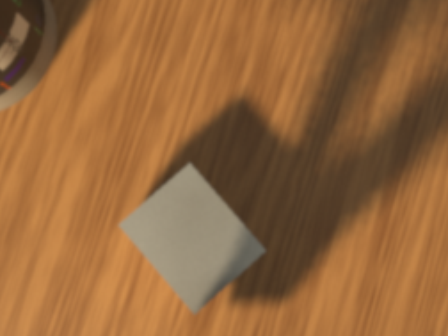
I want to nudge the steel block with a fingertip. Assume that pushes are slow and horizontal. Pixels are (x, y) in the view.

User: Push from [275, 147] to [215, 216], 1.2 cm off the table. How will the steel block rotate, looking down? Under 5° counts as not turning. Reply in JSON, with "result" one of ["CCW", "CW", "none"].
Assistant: {"result": "none"}
